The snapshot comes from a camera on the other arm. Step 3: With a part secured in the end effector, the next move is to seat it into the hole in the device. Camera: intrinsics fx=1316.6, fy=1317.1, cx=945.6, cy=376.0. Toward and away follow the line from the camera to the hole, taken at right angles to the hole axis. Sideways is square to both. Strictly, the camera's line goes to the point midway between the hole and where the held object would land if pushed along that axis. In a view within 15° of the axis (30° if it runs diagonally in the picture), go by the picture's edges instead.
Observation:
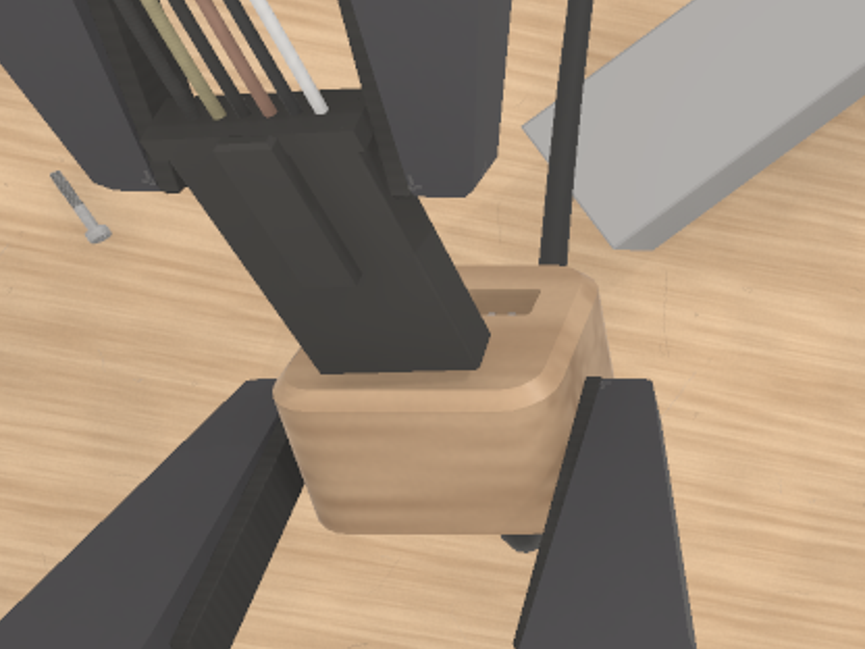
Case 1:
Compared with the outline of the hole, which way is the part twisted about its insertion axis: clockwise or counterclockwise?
It's twisted clockwise.

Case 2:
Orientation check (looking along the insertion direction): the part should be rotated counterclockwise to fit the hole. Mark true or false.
True

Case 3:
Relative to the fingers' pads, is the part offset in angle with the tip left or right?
Right

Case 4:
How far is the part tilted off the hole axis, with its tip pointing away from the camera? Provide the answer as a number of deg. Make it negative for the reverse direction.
12

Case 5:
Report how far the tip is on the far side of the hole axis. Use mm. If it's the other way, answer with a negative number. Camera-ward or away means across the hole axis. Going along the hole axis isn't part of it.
-9

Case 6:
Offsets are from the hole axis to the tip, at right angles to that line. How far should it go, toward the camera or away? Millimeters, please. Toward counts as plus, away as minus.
-9 mm

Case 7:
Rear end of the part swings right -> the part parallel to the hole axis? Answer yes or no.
Yes

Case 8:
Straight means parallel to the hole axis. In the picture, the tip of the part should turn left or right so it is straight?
left

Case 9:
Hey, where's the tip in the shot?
(406, 355)

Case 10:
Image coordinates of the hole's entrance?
(457, 301)

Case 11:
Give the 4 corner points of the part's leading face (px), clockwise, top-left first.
(335, 339), (493, 333), (480, 371), (319, 376)

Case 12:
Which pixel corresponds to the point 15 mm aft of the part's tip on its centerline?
(333, 236)

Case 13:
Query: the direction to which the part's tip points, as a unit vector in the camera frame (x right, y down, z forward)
[0.08, 0.63, 0.77]

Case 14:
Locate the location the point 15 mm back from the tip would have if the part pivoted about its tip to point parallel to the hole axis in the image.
(364, 208)

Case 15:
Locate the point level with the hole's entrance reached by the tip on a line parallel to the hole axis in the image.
(410, 365)
